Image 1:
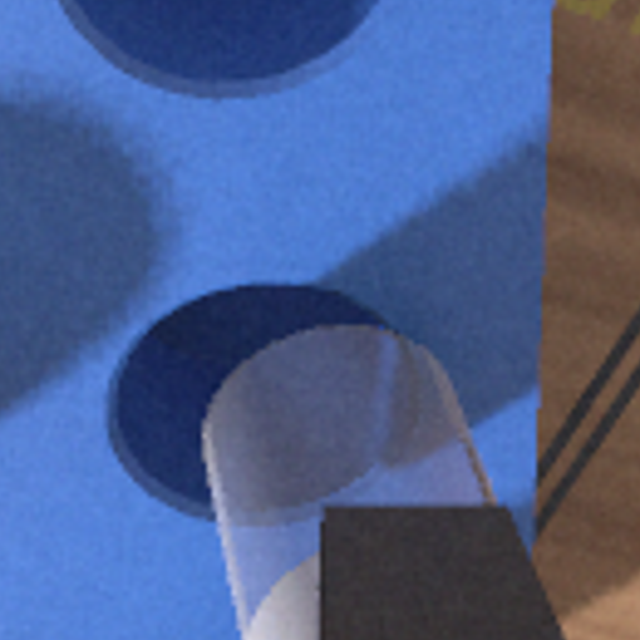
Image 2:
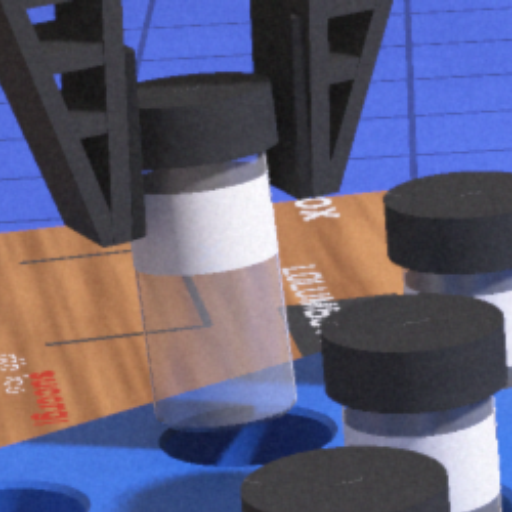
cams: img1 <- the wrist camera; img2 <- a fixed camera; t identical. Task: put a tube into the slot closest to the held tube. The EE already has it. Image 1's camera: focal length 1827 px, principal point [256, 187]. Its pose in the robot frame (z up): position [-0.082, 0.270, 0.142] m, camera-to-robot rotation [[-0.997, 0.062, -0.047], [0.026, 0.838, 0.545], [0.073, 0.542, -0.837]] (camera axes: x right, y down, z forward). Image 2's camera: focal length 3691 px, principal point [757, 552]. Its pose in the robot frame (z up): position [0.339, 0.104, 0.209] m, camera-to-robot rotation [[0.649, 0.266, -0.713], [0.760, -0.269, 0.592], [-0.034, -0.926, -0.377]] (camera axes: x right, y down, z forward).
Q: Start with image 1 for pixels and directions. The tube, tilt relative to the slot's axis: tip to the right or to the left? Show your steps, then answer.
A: Tip at [328, 420]
10 mm back along its center line: [353, 506]
If it were straight, that would be at [342, 507]
The difference has a component of 11.3 px to the right
At about 13.37 px/mm, that's 11.3 / 13.37 = 0.8 mm
Its tail end leans asin(0.8 / 10) = 5° that way, so its tip points to the left
Final answer: left
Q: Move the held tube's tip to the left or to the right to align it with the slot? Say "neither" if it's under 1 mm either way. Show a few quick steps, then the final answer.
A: Tip at [328, 420], slot at [264, 409]
Gap along the axis ≈ 2.1 mm
Pushed straight in, it lands at [325, 403]
Its miss has a component of 61.6 px to the right
Scale that way ≈ 12.46 px/mm
Offset = 61.6 / 12.46 = 4.9 mm
Final answer: left
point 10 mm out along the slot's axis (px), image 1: [274, 494]
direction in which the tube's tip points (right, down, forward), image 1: [-0.16, -0.54, 0.83]
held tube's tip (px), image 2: [227, 413]
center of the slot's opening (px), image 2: [248, 435]
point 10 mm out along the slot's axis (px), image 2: [242, 369]
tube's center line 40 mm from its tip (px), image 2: [190, 140]
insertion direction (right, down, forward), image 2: [0.03, 0.93, 0.38]
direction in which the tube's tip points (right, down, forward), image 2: [0.09, 0.95, 0.31]
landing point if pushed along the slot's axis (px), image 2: [228, 427]
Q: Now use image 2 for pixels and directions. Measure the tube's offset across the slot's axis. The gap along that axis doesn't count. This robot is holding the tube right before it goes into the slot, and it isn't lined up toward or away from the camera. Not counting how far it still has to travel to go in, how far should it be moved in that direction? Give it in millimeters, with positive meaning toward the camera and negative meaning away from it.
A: +4.2 mm
